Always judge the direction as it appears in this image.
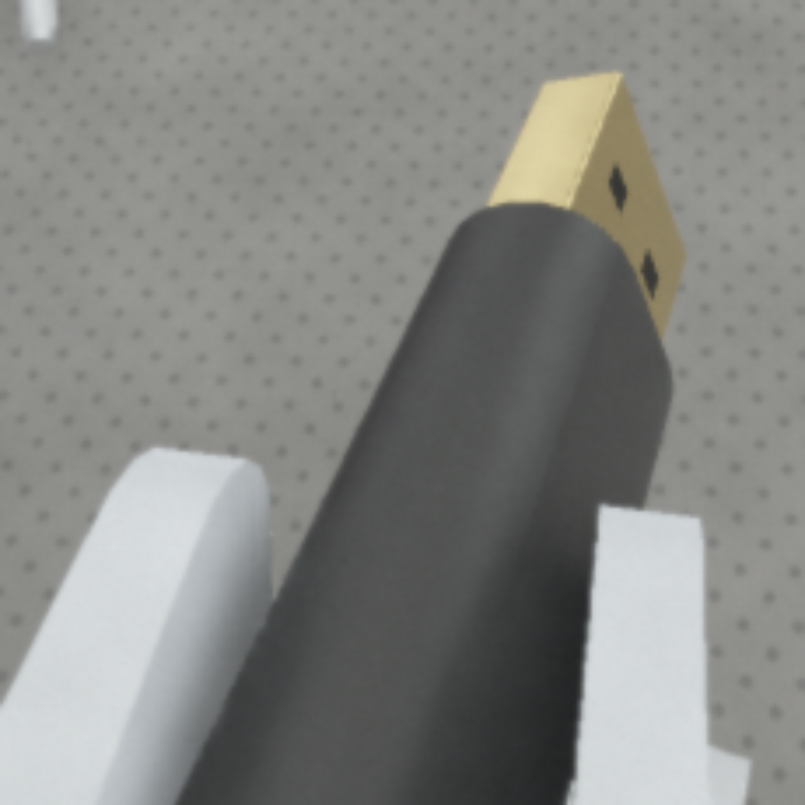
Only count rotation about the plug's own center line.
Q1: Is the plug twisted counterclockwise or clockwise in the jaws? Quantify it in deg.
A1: counterclockwise, 22°

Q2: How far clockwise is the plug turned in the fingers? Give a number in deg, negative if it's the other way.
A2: -22
